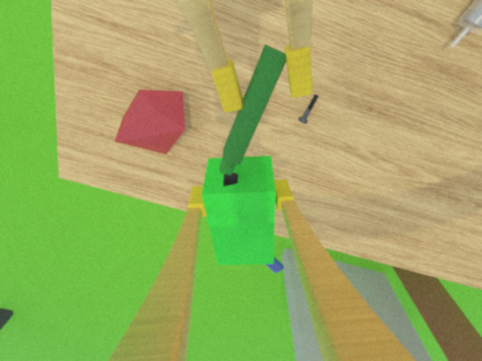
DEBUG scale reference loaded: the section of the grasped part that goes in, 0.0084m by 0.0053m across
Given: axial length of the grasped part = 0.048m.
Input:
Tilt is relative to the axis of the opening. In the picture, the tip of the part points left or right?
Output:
left

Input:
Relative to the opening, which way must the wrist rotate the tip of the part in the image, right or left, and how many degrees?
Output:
Right, 27 degrees

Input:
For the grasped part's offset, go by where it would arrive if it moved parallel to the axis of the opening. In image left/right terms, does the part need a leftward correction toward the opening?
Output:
No

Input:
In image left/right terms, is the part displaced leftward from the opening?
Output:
Yes

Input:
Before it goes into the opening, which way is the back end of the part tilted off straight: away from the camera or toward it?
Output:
The back end is tilted 9° away from the camera.

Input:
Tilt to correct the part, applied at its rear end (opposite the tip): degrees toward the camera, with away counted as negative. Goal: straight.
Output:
9°
